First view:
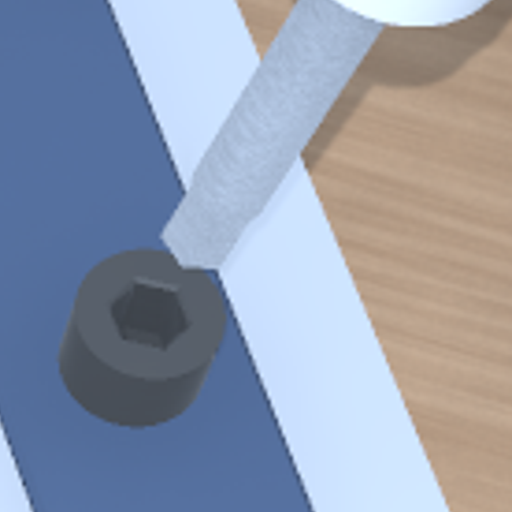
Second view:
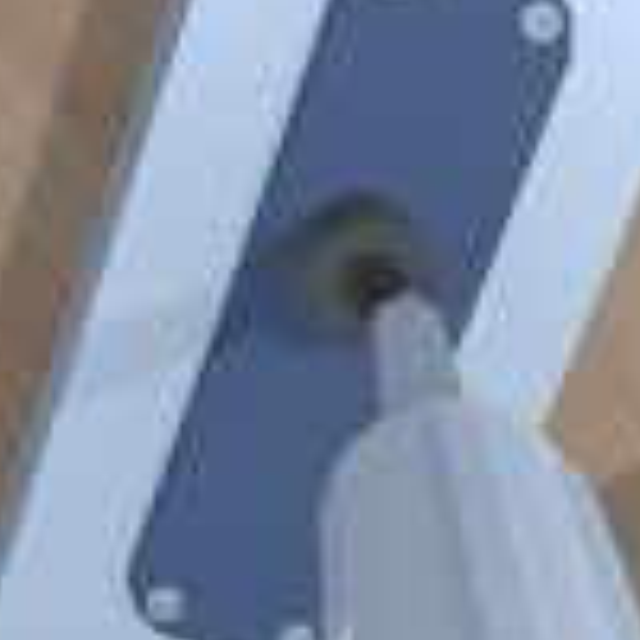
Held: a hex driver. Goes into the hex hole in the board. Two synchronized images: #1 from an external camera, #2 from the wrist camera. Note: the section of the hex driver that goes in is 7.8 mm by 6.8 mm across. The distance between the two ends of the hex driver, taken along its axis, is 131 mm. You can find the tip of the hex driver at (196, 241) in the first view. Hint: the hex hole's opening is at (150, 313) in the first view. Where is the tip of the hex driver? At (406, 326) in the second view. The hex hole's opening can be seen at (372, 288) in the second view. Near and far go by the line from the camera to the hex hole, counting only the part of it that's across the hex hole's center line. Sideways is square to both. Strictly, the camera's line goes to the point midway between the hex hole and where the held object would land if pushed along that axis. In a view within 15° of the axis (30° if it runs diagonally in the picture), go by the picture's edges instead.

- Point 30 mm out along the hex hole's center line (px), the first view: (209, 155)
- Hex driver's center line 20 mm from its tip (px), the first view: (263, 134)
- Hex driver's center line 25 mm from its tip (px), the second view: (424, 404)
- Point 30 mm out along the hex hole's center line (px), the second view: (412, 394)
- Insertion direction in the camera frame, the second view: [0.07, -0.48, 0.87]
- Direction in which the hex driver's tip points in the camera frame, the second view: [0.16, -0.40, 0.90]
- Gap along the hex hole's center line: 19.0 mm
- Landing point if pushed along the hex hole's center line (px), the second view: (381, 264)
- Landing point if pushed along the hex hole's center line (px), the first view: (159, 337)

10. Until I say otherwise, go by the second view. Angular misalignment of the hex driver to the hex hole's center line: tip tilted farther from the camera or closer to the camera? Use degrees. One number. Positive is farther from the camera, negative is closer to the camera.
6

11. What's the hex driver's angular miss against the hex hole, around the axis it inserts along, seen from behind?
14 degrees counterclockwise

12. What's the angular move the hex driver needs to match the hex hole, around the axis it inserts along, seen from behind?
14 degrees clockwise

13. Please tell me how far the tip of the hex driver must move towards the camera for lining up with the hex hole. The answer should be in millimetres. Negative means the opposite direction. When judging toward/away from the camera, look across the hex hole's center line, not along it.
-2.3

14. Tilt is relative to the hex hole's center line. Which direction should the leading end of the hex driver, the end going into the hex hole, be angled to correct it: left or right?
left

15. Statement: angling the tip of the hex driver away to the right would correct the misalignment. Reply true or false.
false
